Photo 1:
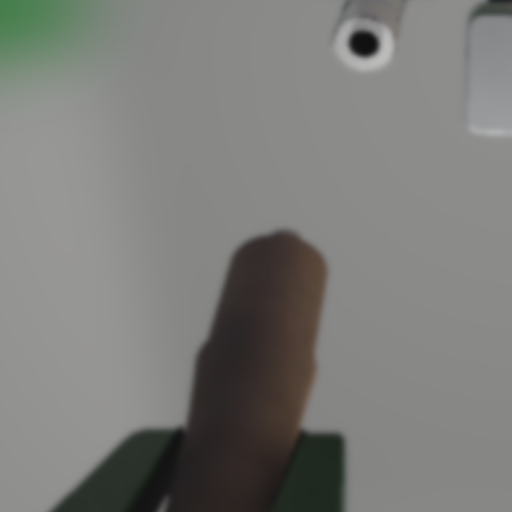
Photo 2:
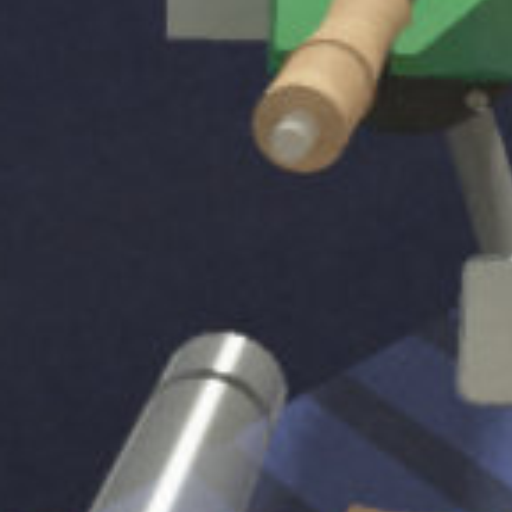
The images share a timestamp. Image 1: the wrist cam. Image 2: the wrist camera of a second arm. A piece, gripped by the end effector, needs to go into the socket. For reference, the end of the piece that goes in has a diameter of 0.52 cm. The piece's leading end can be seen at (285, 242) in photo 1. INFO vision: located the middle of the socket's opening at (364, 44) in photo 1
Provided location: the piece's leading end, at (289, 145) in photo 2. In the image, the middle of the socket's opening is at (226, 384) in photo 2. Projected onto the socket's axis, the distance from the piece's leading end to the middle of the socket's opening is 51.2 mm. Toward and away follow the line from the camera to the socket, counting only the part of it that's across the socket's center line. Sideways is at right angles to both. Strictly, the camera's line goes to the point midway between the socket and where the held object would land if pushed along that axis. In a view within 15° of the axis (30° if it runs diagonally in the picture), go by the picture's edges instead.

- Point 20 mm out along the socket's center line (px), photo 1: (347, 101)
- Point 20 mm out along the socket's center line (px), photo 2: (270, 286)
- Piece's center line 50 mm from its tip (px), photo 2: (364, 25)
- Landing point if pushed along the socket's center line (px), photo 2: (182, 346)
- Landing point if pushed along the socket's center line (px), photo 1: (343, 63)
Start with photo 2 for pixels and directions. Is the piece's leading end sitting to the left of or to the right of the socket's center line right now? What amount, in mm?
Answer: Left, 5.5 mm
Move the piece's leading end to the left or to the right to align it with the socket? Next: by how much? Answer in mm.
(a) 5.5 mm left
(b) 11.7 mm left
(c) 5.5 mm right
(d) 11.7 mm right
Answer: c
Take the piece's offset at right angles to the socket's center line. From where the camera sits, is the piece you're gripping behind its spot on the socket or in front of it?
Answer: In front
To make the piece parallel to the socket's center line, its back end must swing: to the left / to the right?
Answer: Left
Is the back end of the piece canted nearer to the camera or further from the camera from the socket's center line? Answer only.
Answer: Nearer
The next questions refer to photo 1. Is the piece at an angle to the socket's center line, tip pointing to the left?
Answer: Yes
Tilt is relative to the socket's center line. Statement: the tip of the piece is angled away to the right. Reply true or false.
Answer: false
